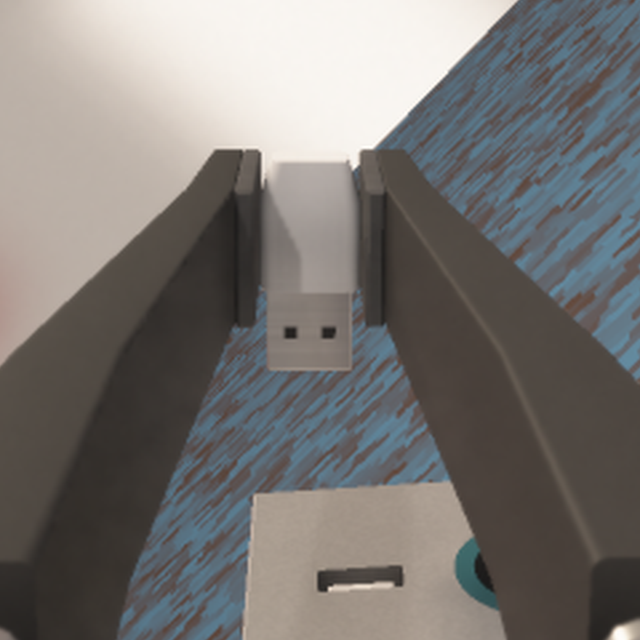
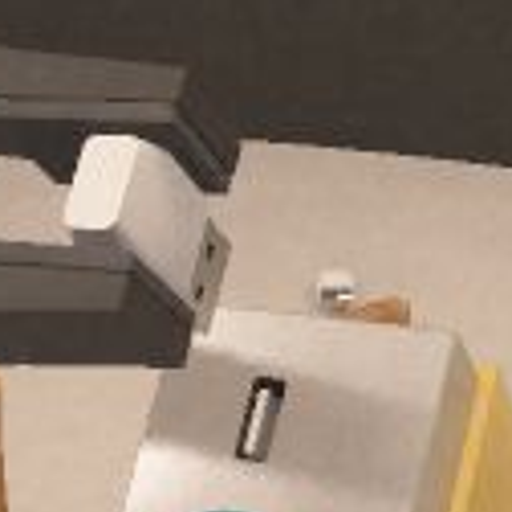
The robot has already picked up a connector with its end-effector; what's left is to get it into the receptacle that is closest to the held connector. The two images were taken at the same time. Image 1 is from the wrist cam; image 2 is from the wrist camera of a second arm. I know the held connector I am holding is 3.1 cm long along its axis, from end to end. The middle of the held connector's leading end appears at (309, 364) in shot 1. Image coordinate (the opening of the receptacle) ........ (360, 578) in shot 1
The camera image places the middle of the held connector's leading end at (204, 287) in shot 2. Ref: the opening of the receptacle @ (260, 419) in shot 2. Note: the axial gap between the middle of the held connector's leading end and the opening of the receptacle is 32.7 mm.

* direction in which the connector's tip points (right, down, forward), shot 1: [-0.01, 0.98, 0.17]
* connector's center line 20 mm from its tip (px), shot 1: (309, 229)
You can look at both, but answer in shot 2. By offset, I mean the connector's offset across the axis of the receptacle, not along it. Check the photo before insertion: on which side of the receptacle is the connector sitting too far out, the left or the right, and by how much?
The right, 4.1 mm
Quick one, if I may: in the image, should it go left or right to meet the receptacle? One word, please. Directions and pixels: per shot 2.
left
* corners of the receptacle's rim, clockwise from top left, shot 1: (317, 570), (402, 565), (405, 586), (317, 592)
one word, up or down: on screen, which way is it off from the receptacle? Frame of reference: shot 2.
up
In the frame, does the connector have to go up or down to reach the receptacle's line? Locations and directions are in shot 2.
It has to go down in the frame.
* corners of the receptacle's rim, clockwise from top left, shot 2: (254, 375), (287, 379), (266, 463), (232, 458)
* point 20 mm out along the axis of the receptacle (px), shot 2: (209, 365)
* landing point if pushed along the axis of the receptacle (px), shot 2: (288, 386)
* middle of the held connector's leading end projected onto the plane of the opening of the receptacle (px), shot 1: (323, 569)
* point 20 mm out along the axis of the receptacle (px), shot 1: (352, 453)
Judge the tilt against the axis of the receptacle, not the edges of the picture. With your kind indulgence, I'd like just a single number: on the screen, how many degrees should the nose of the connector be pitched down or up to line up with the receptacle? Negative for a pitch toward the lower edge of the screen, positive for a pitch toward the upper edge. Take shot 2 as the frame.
-4°
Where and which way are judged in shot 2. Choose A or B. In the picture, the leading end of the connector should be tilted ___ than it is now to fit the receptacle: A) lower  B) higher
A
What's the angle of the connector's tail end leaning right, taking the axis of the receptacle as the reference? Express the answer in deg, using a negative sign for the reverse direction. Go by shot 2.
+1
